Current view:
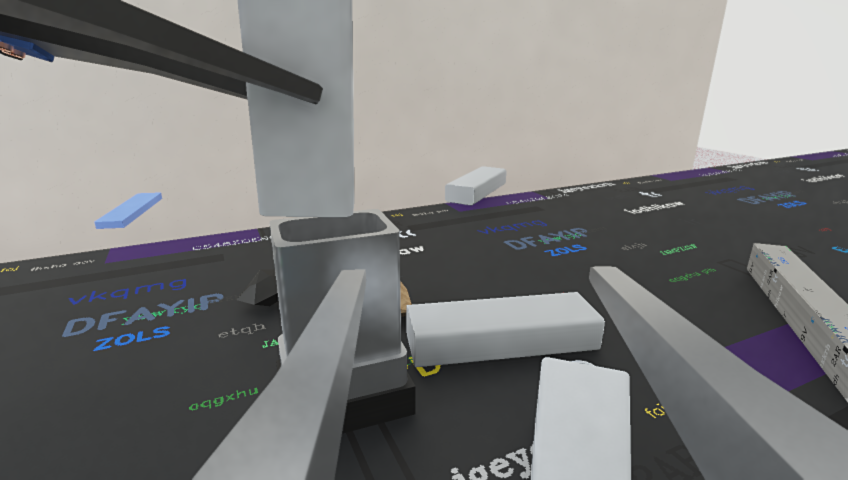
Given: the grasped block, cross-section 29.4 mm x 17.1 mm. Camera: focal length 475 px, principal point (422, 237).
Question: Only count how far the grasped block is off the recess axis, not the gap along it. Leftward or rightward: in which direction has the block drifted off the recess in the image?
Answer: Leftward
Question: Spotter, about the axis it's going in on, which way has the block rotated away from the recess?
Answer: Clockwise
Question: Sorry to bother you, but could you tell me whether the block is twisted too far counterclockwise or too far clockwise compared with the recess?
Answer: Clockwise
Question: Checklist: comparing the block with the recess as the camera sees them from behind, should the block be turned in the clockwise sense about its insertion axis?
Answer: No
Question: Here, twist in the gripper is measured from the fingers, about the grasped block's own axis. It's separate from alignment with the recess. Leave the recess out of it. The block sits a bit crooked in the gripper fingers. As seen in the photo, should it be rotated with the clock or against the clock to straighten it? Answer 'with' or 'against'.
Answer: against
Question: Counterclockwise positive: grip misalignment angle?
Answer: -16°
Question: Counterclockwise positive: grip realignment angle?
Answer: +16°
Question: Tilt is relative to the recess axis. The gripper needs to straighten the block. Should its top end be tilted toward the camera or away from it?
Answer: away
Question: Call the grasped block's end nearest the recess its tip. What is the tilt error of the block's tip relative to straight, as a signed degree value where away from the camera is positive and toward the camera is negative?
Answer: +5°
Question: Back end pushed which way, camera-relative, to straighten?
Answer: Away from the camera.
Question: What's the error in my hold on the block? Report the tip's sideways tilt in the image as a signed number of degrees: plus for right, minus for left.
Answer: -2°
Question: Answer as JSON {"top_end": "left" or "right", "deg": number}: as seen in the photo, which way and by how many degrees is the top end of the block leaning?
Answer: {"top_end": "right", "deg": 2}
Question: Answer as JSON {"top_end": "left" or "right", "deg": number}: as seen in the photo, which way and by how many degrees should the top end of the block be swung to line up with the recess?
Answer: {"top_end": "left", "deg": 2}
